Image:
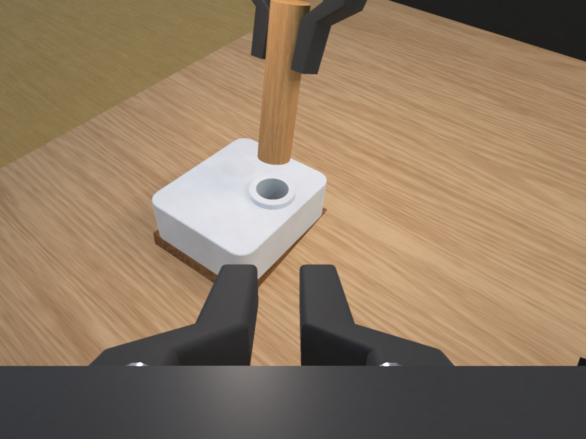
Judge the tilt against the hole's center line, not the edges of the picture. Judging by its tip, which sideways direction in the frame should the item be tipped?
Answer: Right
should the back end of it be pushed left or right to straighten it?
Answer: left
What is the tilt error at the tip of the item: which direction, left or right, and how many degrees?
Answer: Left, 4°
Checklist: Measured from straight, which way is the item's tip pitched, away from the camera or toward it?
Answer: The tip is pitched 11° toward the camera.
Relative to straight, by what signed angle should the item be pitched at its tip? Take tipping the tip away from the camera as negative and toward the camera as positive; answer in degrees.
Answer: -11°
